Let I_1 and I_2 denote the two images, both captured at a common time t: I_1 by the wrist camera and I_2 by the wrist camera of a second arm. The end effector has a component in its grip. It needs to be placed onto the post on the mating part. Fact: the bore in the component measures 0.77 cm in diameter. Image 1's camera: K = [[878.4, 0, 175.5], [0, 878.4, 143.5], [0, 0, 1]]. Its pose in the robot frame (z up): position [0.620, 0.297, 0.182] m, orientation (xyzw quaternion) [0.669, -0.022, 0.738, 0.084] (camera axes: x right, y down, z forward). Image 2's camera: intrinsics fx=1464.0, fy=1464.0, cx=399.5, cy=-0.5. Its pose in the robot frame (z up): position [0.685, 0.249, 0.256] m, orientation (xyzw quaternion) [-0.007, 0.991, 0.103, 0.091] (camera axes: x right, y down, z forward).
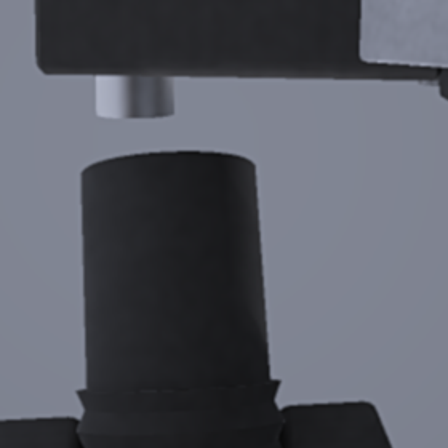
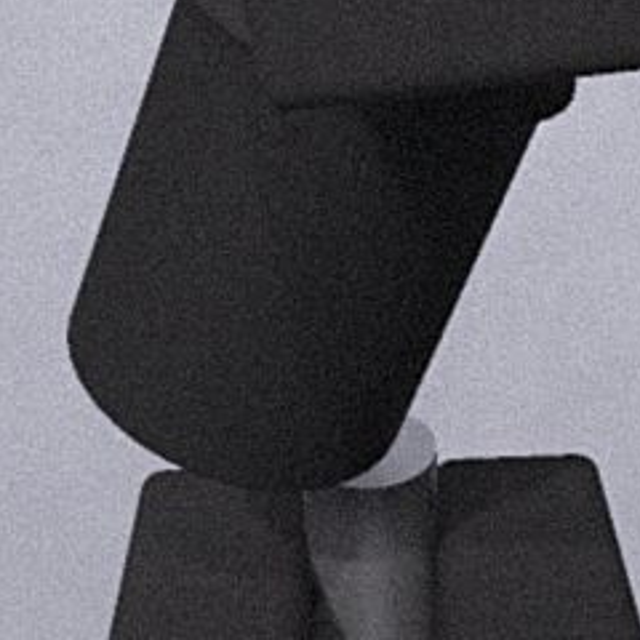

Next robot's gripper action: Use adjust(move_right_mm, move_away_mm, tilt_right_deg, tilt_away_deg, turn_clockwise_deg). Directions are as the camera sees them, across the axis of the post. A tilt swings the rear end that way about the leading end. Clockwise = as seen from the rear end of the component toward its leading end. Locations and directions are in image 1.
adjust(-3.1, -6.1, -2, 22, 0)
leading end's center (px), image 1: [168, 169]
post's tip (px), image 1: [135, 113]
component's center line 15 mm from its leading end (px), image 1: [175, 323]
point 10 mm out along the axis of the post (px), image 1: [136, 220]
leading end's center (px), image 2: [236, 367]
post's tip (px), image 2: [369, 446]
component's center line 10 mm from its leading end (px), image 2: [300, 204]
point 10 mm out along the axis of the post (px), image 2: [364, 276]
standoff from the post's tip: 0.0063 m
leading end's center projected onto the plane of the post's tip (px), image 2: [243, 475]
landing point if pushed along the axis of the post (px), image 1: [168, 106]
